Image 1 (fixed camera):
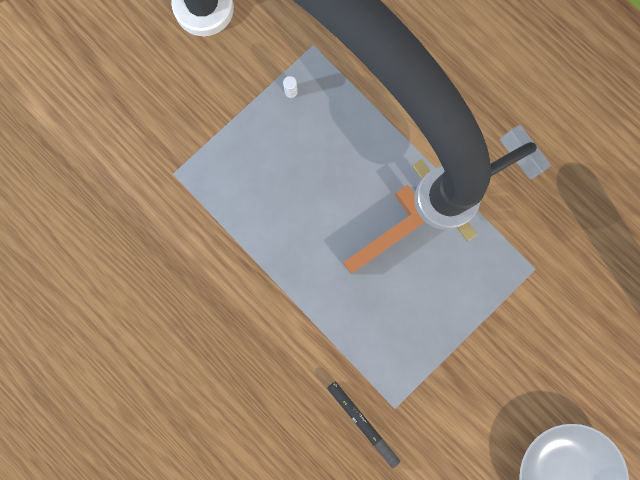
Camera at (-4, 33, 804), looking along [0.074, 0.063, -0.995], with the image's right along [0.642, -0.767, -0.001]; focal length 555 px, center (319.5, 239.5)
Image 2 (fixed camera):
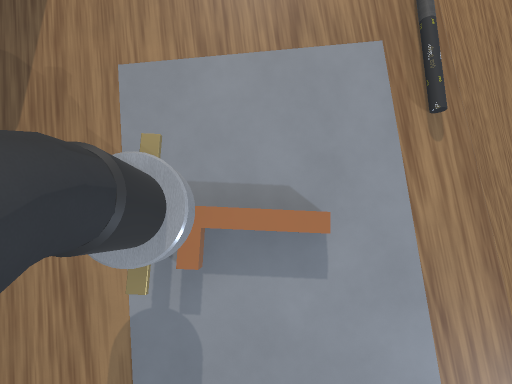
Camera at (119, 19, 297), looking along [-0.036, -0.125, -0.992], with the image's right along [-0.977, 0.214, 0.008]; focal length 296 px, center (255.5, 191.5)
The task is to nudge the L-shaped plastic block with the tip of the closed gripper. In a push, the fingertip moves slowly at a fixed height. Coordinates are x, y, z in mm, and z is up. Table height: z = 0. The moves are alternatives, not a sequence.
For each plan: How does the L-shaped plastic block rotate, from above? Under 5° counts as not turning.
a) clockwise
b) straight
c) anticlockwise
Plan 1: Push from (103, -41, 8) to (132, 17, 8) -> b
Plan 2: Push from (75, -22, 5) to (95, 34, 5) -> a
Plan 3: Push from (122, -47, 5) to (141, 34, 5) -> c
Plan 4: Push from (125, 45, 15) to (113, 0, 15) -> c
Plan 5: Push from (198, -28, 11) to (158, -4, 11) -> b
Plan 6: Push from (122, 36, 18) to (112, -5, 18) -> c
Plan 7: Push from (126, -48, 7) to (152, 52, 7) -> c
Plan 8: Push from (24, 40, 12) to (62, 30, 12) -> b
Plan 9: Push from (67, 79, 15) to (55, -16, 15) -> c
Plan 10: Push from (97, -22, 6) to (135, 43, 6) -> a
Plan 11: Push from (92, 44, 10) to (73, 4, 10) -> c
